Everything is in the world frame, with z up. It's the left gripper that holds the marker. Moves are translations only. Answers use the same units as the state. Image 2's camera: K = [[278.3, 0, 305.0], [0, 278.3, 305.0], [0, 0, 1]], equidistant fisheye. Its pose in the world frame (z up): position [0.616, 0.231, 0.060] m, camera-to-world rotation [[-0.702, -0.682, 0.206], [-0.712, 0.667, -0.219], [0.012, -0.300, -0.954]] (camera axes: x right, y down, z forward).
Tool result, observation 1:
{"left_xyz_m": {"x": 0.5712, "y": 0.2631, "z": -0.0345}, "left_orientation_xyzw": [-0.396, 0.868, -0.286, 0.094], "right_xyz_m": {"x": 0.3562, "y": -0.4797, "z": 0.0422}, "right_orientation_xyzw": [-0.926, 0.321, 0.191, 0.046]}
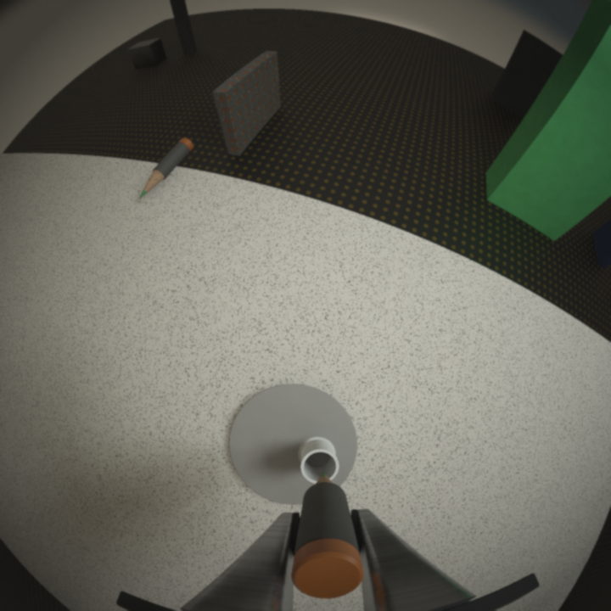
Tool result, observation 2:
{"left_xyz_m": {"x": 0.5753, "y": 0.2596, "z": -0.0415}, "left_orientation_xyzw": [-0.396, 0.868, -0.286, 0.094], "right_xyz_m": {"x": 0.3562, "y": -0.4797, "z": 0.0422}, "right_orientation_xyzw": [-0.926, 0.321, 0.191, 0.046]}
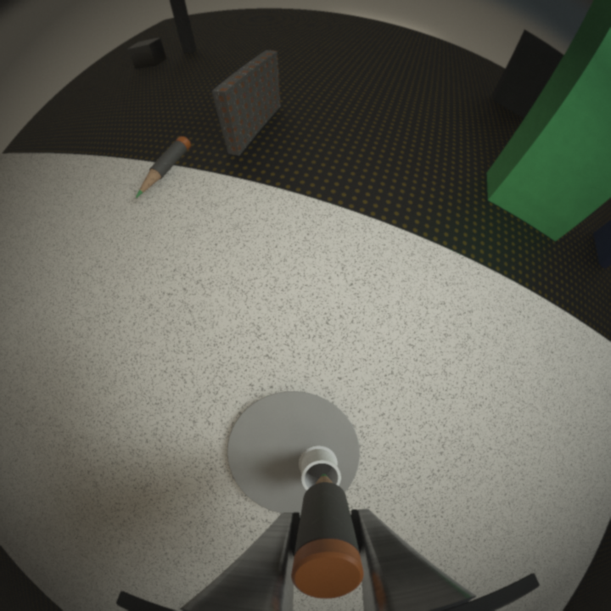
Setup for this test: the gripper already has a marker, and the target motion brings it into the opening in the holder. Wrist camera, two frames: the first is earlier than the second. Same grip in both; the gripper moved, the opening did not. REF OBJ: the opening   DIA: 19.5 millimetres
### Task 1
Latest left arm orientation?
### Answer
[-0.396, 0.868, -0.286, 0.094]

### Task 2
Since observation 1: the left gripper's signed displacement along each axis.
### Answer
{"x": 0.0041, "y": -0.0035, "z": -0.0070}

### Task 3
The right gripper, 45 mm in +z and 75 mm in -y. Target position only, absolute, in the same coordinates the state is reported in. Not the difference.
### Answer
{"x": 0.3562, "y": -0.5547, "z": 0.0872}
